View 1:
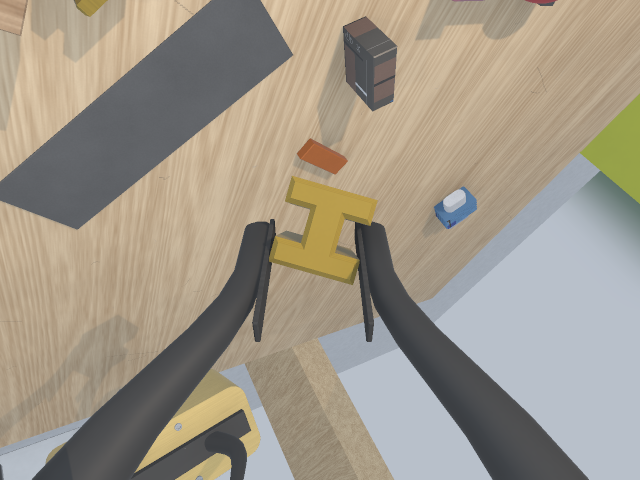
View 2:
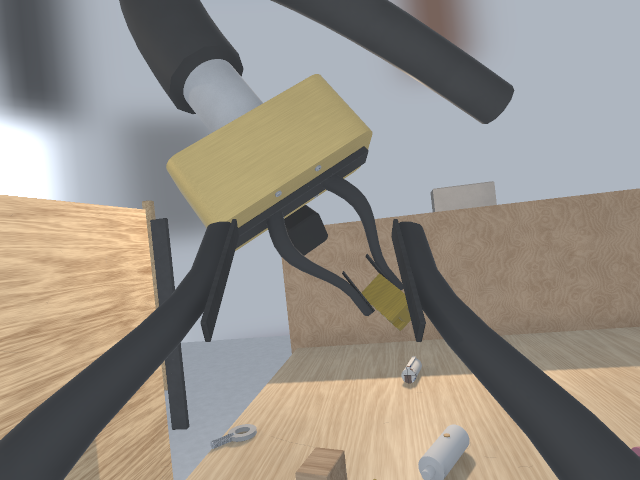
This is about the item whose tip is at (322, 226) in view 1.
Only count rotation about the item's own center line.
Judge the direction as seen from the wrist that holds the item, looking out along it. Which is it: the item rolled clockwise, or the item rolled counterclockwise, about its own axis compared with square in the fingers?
clockwise
